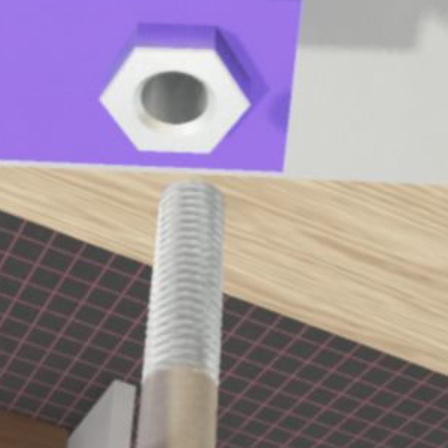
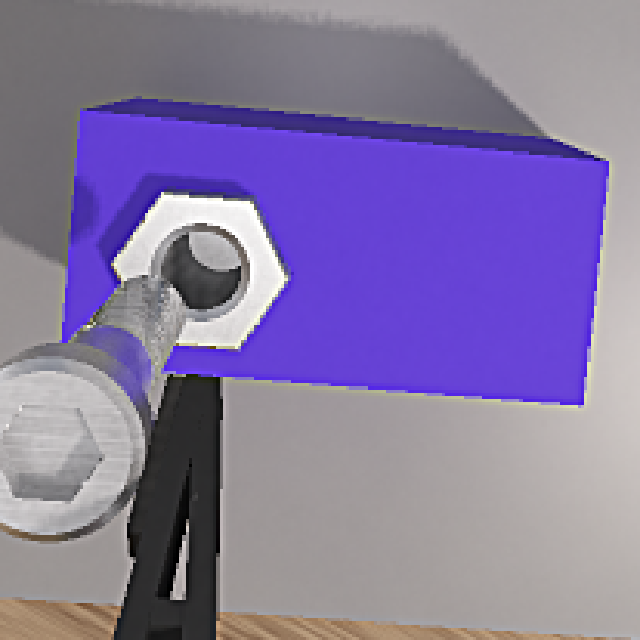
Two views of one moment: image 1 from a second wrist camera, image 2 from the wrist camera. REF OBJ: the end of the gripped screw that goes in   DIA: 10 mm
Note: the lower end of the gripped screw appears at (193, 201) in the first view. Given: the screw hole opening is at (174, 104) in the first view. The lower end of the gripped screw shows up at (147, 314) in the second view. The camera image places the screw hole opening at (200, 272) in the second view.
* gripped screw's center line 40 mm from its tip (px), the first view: (177, 426)
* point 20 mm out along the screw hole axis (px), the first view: (166, 188)
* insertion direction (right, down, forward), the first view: [0.07, -0.75, 0.65]
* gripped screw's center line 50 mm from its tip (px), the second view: (78, 410)
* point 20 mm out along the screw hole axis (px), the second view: (186, 295)
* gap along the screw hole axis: 24 mm
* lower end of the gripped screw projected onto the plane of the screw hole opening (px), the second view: (168, 283)
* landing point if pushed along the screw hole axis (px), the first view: (200, 95)
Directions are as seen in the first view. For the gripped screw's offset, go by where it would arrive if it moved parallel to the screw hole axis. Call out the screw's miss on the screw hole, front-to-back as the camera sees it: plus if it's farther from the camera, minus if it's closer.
-2 mm
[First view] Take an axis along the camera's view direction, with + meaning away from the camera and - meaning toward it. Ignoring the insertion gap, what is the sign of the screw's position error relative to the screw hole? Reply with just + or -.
-
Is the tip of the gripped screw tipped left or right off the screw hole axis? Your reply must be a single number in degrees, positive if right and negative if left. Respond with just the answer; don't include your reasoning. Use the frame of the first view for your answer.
0
